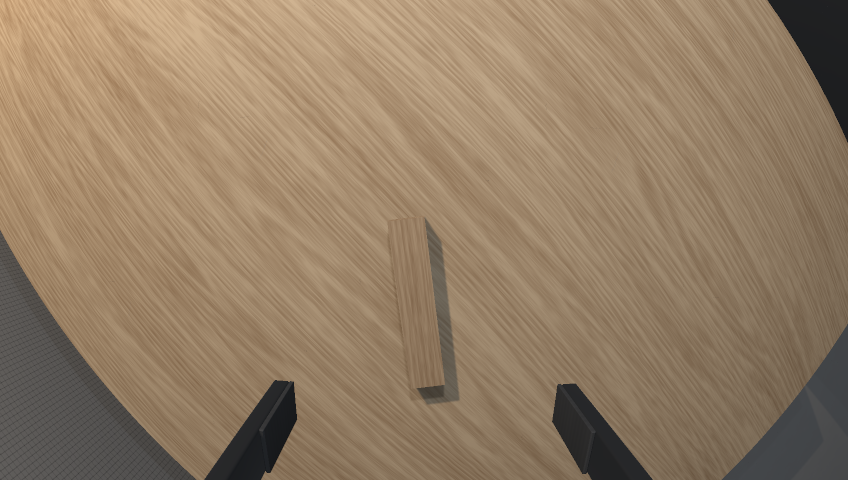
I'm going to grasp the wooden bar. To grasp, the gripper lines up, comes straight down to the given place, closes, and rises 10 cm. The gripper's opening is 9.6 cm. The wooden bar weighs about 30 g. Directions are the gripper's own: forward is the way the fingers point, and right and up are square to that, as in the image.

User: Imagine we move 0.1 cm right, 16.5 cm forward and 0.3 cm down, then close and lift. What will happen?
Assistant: It's held firmly, and lifts cleanly.

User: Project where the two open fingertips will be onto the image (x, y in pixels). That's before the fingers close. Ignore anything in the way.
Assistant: (355, 299) and (486, 301)

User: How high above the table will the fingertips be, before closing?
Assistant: 0.4 cm
